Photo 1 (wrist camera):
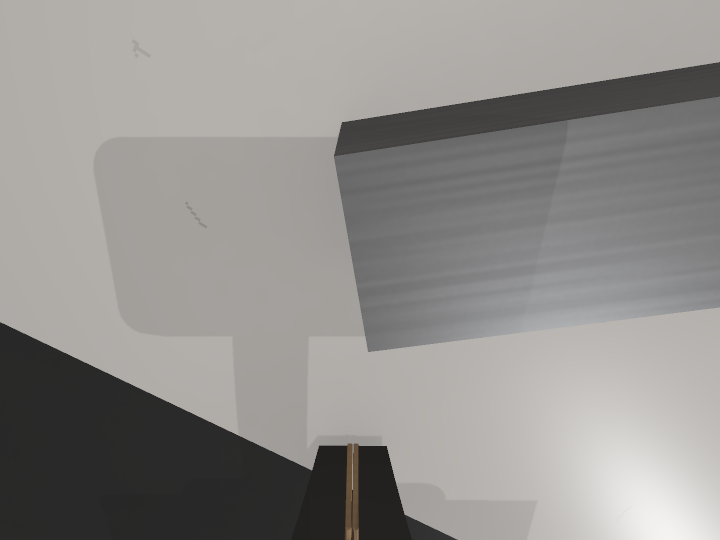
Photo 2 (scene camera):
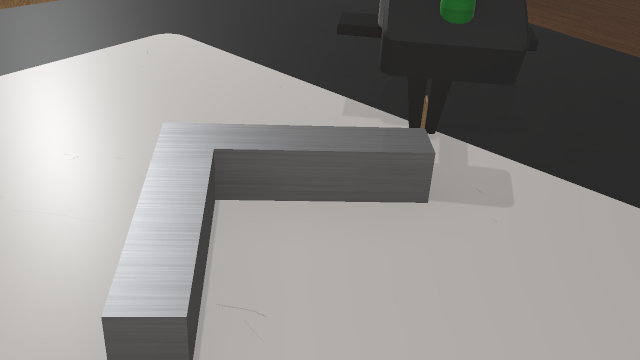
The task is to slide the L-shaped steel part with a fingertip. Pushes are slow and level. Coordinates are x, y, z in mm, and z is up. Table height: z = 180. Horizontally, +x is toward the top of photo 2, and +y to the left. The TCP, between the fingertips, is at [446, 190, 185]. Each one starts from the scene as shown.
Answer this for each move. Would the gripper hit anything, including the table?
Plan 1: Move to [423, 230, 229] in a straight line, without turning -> No.
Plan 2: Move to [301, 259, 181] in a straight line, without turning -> Yes.
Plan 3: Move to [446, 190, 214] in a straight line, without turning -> No.
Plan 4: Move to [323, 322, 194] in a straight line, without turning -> Yes.
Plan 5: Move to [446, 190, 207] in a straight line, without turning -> No.
